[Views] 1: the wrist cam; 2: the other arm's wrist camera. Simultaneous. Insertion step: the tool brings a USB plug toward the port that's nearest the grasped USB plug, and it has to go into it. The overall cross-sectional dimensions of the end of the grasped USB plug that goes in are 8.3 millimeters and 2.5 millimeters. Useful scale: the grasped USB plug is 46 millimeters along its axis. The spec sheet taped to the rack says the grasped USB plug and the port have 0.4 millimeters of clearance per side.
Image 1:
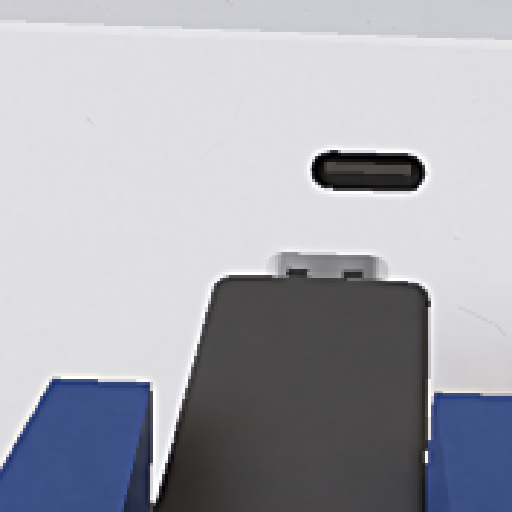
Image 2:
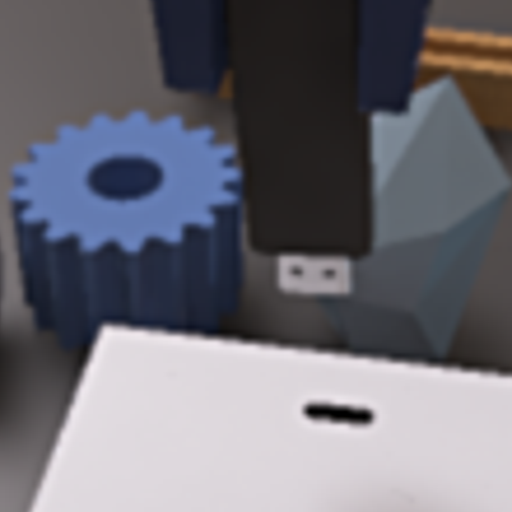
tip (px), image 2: (315, 286)
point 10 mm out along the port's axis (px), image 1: (371, 218)
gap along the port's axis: 19.9 mm

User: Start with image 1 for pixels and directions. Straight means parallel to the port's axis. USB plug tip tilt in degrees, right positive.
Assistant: 4
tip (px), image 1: (327, 268)

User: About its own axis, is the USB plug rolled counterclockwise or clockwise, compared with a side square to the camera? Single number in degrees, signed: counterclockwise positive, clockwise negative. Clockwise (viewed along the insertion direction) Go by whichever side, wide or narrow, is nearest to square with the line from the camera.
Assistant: 6
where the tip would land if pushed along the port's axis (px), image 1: (327, 169)
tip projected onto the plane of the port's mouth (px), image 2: (313, 410)
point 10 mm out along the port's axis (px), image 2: (340, 354)
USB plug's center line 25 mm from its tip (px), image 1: (300, 466)

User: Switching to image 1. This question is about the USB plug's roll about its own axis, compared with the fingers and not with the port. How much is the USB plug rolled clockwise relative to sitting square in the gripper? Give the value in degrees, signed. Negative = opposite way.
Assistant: -2

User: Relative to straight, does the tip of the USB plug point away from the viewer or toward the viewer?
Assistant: toward

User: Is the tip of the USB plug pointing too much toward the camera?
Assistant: Yes
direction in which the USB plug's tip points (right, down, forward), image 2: [0.03, 0.69, 0.72]
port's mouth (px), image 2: (338, 413)
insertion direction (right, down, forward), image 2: [-0.04, 0.72, 0.69]
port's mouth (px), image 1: (368, 171)

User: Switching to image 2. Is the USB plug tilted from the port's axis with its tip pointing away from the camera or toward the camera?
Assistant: away
